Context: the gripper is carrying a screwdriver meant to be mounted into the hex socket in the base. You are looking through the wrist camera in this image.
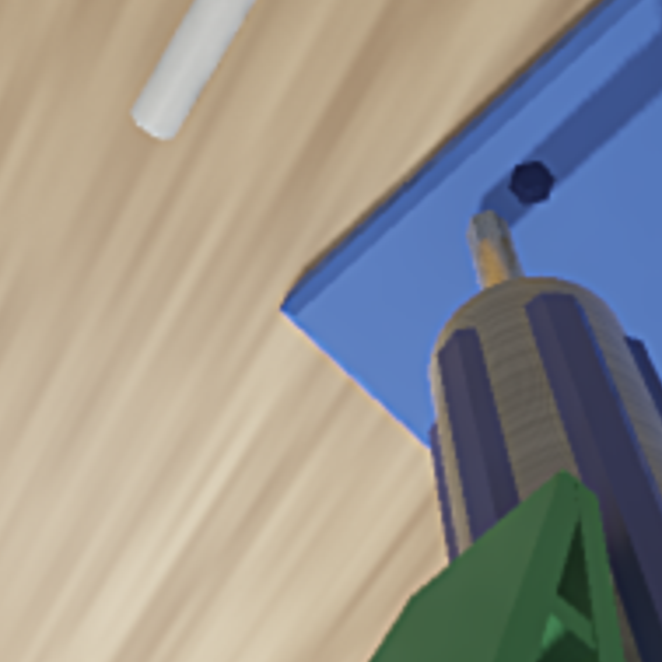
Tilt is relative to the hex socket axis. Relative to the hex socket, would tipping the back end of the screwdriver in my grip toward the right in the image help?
No
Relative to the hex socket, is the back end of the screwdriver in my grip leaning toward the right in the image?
Yes
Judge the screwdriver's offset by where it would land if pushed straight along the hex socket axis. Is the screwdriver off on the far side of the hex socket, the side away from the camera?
Yes
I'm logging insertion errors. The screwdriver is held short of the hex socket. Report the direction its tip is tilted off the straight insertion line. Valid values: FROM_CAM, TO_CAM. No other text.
TO_CAM
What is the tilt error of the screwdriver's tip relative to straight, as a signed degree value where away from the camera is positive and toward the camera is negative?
-2°
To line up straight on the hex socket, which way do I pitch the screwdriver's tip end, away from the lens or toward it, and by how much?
Away from the lens, 2°
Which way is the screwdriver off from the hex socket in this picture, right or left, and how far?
Left, 6.0 mm
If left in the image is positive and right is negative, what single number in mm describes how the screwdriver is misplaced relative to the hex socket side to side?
+6.0 mm
